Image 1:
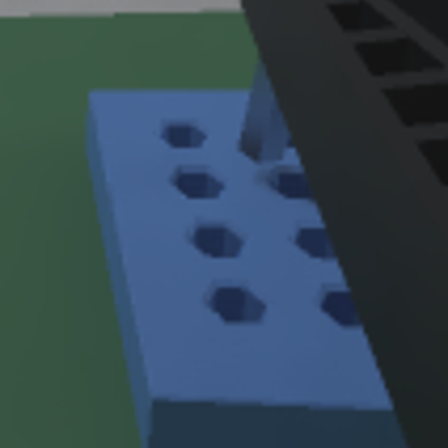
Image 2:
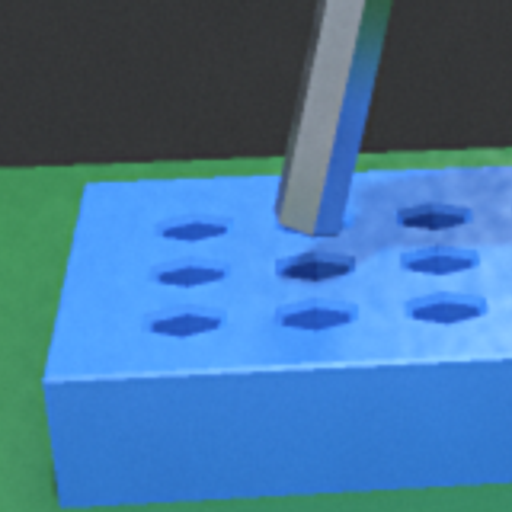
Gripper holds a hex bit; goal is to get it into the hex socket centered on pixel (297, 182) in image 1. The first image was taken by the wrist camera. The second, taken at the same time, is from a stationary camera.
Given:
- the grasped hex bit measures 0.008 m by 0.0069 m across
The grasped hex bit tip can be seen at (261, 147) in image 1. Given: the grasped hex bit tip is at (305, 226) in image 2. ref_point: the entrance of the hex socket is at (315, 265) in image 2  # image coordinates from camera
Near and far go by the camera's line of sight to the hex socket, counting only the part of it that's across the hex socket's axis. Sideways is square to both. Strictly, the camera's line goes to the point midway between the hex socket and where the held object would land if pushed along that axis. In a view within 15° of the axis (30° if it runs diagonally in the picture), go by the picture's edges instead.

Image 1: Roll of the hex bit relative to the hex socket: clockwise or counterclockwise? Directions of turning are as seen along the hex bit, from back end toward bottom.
Counterclockwise
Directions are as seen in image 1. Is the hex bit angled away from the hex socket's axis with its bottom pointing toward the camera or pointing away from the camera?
Away
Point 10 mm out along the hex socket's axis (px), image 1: (304, 134)
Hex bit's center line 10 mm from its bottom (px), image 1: (270, 110)
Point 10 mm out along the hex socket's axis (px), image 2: (308, 181)
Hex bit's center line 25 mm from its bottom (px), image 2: (353, 10)
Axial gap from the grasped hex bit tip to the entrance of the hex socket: 6.9 mm
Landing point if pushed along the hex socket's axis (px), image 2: (310, 284)
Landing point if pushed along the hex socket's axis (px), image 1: (257, 179)
